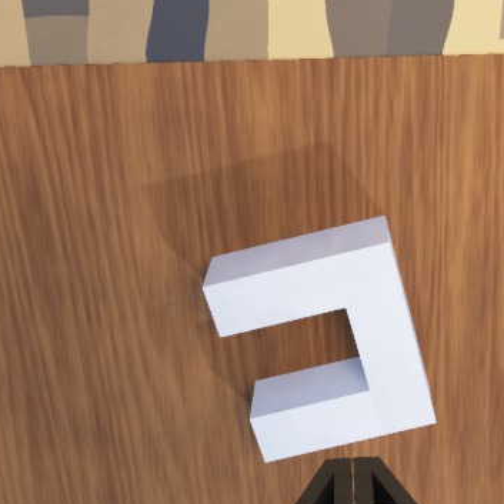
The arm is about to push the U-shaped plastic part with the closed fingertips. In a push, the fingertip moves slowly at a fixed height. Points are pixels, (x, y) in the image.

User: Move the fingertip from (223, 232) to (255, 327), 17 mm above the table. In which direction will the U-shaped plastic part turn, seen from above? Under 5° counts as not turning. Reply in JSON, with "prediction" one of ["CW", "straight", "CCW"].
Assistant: {"prediction": "CCW"}
